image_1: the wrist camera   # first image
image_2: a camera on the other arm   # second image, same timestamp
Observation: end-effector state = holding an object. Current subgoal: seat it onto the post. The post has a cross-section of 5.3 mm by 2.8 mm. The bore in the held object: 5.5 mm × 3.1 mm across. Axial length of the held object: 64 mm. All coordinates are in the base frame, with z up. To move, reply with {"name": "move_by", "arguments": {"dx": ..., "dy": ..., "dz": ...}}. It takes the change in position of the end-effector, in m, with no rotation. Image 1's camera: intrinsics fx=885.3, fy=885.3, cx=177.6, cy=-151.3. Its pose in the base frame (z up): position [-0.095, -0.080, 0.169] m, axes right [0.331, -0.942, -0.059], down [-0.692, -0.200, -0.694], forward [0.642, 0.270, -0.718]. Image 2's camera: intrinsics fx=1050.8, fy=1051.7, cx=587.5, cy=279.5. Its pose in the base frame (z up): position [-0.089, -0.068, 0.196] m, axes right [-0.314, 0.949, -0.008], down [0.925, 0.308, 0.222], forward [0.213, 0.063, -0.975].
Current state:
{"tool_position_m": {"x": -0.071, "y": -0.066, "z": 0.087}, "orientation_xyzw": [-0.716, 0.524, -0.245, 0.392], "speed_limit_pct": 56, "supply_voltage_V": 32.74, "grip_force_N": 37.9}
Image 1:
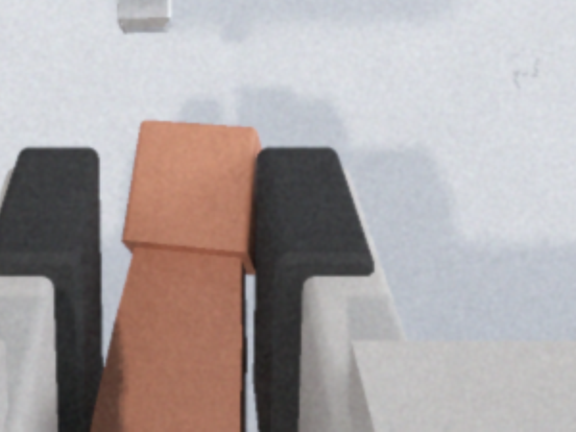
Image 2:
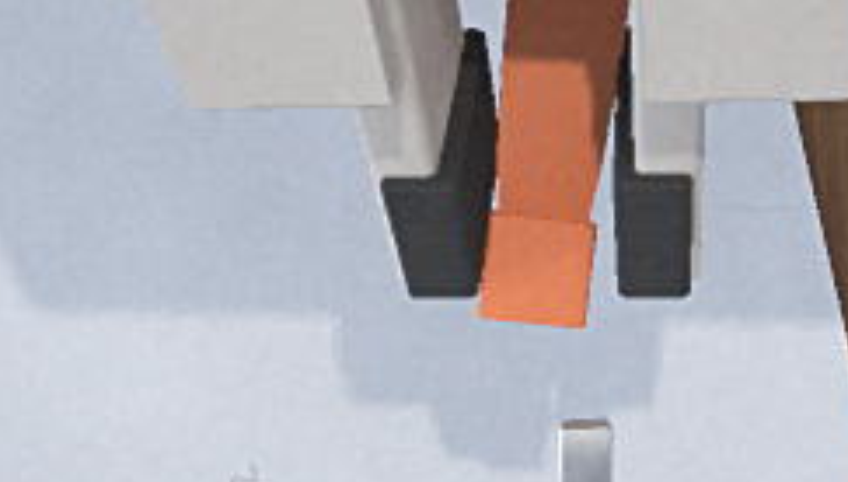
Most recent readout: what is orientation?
[-0.716, 0.524, -0.245, 0.392]
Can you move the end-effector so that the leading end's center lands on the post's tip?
{"name": "move_by", "arguments": {"dx": 0.008, "dy": 0.008, "dz": 0.003}}
